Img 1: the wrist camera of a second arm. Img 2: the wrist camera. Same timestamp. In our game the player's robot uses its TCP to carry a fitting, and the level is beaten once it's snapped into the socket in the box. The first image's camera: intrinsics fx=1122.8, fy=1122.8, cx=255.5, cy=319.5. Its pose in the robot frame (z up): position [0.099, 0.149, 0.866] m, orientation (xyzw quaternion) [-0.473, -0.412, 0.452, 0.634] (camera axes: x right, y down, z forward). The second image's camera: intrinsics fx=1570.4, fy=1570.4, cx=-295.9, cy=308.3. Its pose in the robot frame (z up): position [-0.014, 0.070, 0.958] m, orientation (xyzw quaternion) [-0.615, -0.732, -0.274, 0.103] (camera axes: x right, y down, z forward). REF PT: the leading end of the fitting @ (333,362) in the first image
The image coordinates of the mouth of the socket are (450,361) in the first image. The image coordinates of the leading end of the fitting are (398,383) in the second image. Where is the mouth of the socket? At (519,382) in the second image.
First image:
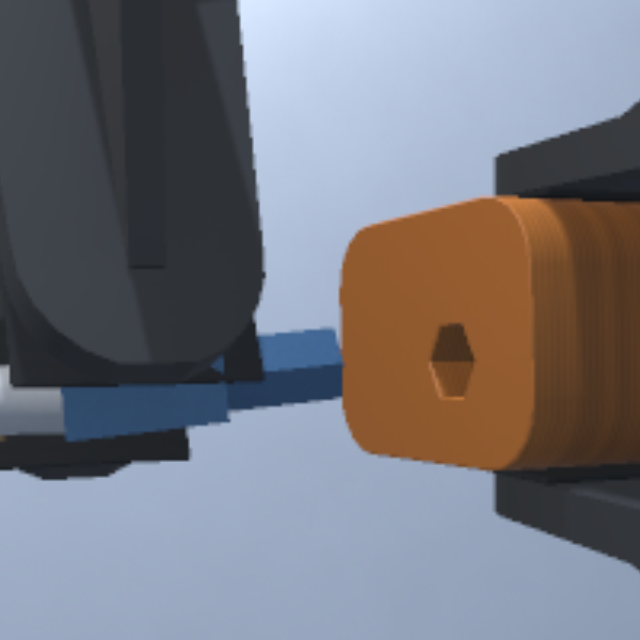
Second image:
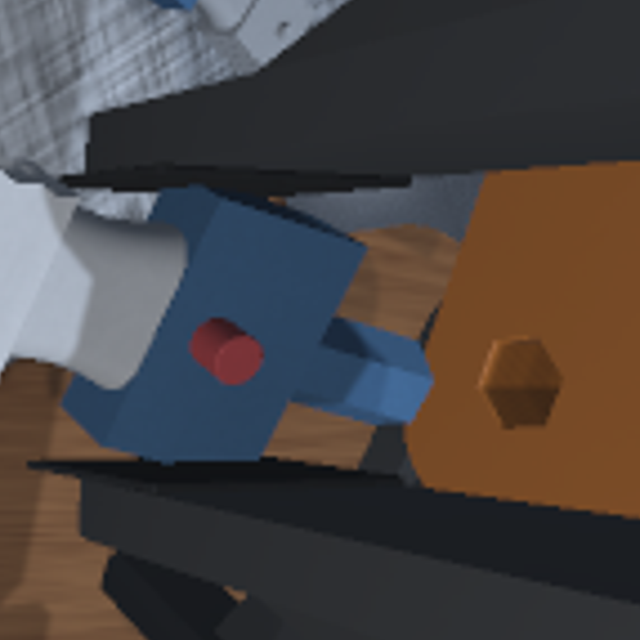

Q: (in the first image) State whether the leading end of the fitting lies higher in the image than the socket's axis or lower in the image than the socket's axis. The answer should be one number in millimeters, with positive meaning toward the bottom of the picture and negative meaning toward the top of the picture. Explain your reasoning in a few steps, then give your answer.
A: Tip at (333,362), socket at (450,361)
Gap along the axis ≈ 12.5 mm
Pushed straight in, it lands at (450,360)
Its miss has a component of 0.7 px toward the top of the picture
Scale that way ≈ 10.45 px/mm
Offset = 0.7 / 10.45 = 0.1 mm
Final answer: -0.1
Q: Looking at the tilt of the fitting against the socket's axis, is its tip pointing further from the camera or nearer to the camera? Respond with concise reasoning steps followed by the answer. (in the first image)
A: If it were straight, the fitting would be seen about 64° from end-on
It's seen about 76° from end-on
Its rear end leans 76 - 64 = 12° further from the camera, so its tip points nearer to the camera
Final answer: Nearer
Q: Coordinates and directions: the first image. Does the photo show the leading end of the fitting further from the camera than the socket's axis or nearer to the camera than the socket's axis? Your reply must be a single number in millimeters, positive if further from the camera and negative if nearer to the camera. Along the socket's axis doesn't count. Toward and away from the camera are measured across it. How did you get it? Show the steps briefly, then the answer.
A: The first image: tip at (333,362), socket at (450,361)
The second image: tip at (398,383), socket at (519,382)
Let g be the gap along the axis, d the offset away from the first image's camera, and s the offset downward in the first image
s ≈ -0.1 mm
In the first image it looks 10.6 mm out along the axis: 0.85 g + 0.53 d = 10.6
In the second image it looks 0.0 mm across the axis (down is positive): -0.9 d - 0.43 s = 0.0
Solving: g = 12.4 mm, d = 0.0 mm
Final answer: 0.0
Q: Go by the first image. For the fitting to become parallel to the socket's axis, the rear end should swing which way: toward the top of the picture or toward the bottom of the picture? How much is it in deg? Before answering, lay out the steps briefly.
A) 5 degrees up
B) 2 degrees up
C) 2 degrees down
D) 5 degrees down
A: Tip at (333,362)
20 mm back along its center line: (114,387)
If it were straight, that would be at (121,365)
The difference has a component of 21.7 px toward the bottom of the picture
At about 11.58 px/mm, that's 21.7 / 11.58 = 1.9 mm
Its rear end leans asin(1.9 / 20) = 5° that way, so its tip points toward the top of the picture
Final answer: A
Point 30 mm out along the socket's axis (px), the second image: (211,384)
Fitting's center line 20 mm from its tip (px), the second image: (189,322)
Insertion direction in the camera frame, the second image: [0.94, 0.01, 0.35]
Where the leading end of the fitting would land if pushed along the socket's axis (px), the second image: (519,383)
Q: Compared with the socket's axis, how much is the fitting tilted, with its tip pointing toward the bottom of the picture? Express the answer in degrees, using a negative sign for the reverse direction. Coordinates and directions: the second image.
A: 13
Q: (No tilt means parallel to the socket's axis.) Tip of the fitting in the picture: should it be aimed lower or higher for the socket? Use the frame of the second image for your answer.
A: higher
